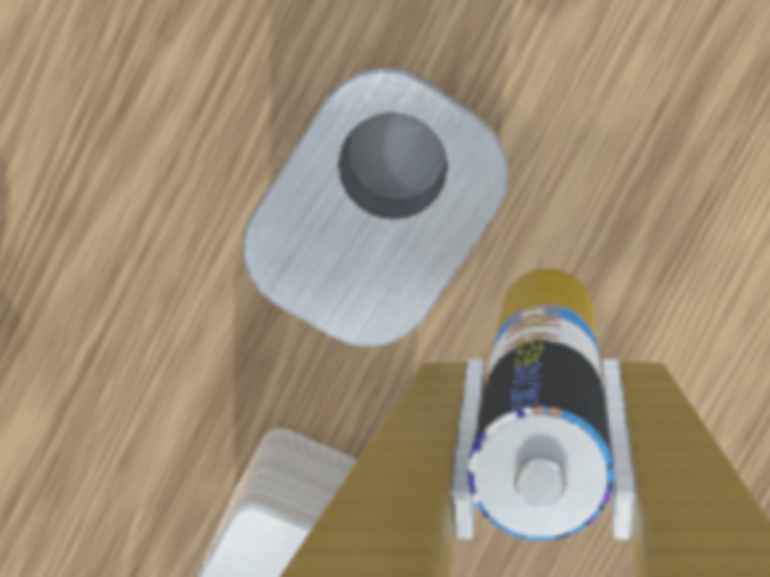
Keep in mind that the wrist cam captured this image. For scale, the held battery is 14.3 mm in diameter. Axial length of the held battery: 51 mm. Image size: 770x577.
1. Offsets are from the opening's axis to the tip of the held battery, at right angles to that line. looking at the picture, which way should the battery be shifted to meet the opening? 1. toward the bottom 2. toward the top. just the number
2
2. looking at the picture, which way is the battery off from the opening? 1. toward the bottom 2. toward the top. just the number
1
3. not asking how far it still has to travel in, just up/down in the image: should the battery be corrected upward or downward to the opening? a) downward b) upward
b
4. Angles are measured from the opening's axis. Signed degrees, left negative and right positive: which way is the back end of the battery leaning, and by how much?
-9°
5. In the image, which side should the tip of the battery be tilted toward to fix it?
Left
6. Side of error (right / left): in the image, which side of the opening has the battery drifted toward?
Right
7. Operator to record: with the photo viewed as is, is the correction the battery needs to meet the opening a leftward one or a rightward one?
Leftward
